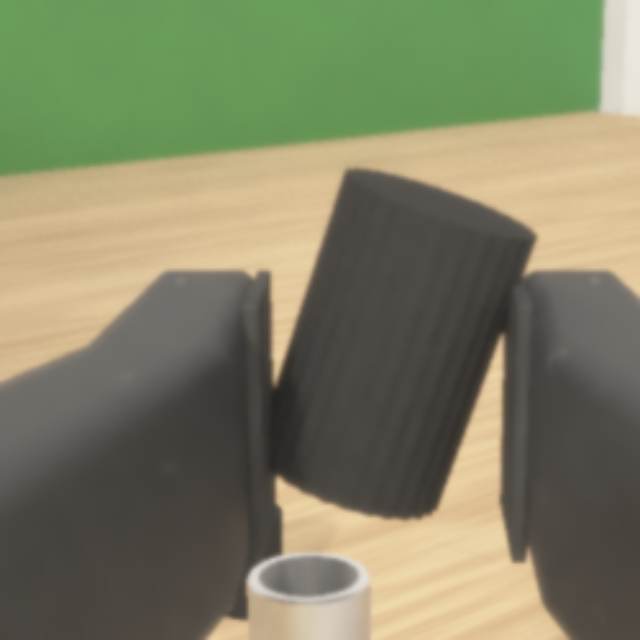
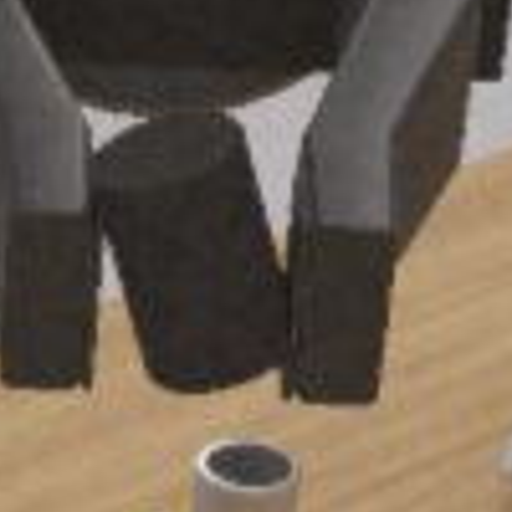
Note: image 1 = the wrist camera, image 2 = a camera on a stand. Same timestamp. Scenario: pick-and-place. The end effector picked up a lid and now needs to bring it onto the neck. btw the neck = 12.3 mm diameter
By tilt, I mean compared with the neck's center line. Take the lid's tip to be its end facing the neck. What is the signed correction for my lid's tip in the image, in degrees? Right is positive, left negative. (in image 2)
-18°

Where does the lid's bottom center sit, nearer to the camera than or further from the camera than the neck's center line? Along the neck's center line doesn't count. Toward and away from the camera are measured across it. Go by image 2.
Further

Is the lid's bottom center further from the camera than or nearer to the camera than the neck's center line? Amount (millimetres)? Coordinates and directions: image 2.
Further, 4 mm
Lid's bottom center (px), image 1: (347,474)
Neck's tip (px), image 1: (309,575)
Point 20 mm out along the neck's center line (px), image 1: (305,383)
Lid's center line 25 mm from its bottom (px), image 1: (433,226)
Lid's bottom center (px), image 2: (221,352)
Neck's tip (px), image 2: (248,464)
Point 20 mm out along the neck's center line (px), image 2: (264,314)
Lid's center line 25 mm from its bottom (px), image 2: (169,166)
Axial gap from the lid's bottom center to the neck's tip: 12 mm
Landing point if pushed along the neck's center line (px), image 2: (212,443)
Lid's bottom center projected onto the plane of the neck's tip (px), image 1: (348,595)
